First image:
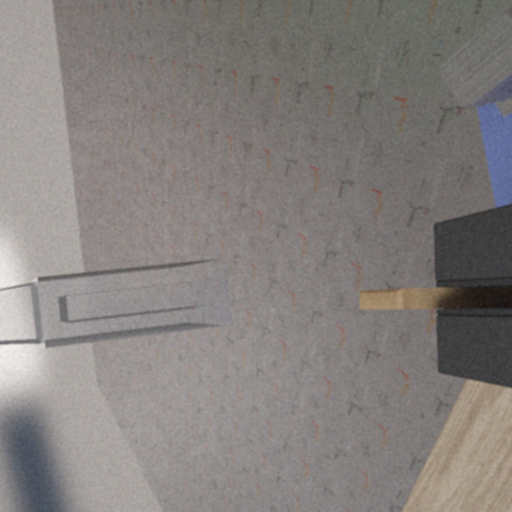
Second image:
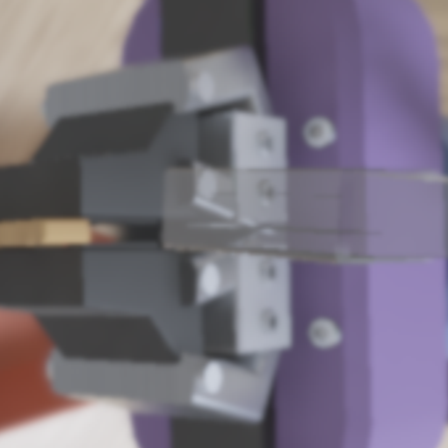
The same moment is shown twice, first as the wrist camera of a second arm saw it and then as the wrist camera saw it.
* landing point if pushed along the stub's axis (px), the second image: (66, 220)
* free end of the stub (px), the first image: (377, 299)
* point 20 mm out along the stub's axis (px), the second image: (168, 223)
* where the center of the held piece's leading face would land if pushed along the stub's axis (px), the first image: (376, 289)
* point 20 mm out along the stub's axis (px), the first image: (251, 302)
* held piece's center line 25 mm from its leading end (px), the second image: (401, 216)
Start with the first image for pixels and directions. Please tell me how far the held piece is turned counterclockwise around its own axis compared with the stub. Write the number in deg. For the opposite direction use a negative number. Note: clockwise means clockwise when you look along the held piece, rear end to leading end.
0
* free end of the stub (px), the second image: (67, 230)
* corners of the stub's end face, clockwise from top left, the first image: (359, 293), (396, 291), (396, 306), (359, 306)
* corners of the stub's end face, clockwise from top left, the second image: (46, 223), (88, 223), (88, 238), (46, 238)
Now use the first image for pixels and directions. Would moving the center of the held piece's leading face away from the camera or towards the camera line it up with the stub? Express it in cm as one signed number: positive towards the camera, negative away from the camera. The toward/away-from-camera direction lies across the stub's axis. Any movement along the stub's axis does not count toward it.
0.01
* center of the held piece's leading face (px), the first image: (205, 293)
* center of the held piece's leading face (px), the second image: (208, 208)
